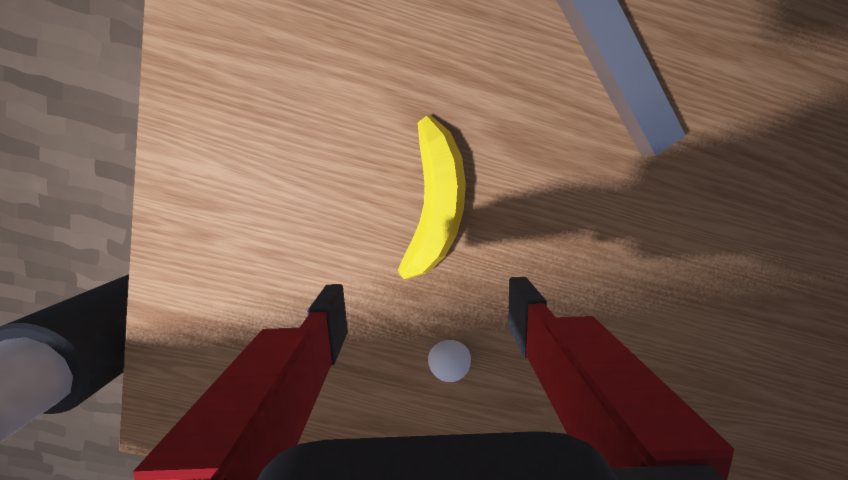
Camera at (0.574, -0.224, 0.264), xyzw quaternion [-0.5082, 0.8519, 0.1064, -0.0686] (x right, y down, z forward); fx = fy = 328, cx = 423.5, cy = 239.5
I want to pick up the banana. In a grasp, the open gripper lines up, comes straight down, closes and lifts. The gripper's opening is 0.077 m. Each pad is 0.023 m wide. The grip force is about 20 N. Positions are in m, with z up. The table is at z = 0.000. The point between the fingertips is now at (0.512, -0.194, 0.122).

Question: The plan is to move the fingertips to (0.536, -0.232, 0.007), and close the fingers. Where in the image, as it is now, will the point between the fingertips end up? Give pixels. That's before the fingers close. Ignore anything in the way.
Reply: (453, 194)

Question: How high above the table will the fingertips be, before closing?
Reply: 0.007 m

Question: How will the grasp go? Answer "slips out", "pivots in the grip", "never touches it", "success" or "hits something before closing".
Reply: success

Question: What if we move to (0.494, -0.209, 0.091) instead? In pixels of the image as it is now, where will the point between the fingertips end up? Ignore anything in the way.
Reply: (464, 296)

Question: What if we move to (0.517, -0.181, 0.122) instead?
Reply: (398, 309)
